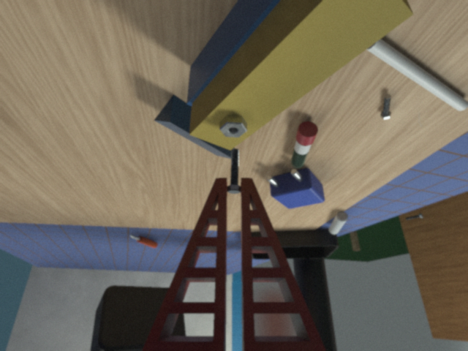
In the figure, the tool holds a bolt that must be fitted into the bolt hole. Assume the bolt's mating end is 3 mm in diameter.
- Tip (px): (235, 149)
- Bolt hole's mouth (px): (233, 130)
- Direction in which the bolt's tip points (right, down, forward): [0.03, -0.94, 0.33]
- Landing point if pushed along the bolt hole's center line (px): (235, 142)
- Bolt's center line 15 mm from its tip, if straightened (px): (235, 186)
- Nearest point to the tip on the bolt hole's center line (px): (233, 138)
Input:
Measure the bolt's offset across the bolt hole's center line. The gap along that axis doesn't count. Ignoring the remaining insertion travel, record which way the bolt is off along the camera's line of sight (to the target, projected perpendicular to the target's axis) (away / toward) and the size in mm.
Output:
Away, 7 mm
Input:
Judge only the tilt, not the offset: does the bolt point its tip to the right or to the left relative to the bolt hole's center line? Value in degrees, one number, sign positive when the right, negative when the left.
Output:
+2
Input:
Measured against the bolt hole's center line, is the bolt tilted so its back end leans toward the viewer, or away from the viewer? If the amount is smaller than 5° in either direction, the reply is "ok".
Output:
Away
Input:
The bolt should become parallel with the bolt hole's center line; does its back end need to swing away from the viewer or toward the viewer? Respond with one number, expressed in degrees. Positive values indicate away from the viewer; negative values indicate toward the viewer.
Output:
-7
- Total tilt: 7°
